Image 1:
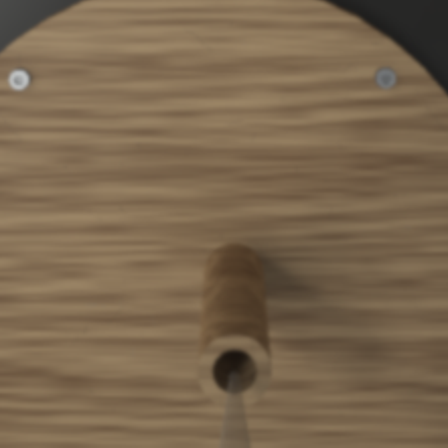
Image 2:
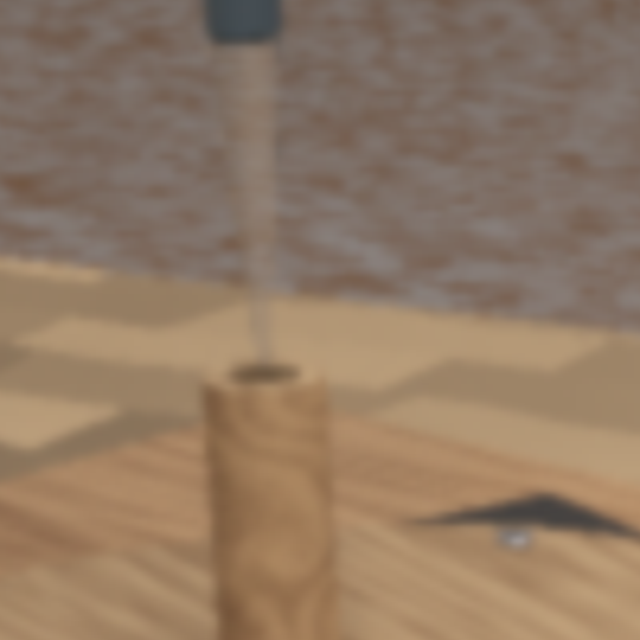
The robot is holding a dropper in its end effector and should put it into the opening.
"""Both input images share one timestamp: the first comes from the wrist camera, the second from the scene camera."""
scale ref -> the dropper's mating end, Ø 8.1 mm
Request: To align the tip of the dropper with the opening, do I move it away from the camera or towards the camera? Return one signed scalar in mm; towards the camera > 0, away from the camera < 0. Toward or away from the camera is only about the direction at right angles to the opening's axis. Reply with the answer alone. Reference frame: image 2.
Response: 0.0
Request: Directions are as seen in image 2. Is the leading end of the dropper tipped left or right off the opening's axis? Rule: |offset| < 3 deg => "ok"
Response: ok
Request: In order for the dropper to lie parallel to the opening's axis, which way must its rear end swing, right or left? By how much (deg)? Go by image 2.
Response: 0 deg
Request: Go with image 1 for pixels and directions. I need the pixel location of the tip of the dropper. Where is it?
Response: (234, 375)
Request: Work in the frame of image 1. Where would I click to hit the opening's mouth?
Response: (234, 371)
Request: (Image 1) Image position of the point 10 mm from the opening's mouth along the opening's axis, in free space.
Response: (234, 403)
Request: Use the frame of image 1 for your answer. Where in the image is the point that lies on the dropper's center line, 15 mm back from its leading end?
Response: (234, 426)
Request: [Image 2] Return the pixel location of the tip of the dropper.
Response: (263, 362)
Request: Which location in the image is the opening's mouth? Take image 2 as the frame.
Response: (263, 374)
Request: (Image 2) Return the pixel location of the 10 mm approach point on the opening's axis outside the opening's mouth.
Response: (258, 287)
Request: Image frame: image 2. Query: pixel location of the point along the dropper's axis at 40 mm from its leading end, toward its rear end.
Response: (242, 6)
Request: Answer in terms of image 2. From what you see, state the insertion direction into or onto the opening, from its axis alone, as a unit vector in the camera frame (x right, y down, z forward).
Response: [0.03, 0.94, 0.33]
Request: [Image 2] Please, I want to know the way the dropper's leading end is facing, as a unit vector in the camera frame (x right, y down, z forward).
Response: [0.03, 0.94, 0.33]
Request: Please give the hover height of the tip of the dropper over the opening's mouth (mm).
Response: 1.4 mm
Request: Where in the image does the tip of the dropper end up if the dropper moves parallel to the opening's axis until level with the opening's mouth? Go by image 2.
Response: (264, 374)
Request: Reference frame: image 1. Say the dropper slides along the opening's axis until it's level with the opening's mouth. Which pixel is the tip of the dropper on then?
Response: (234, 371)
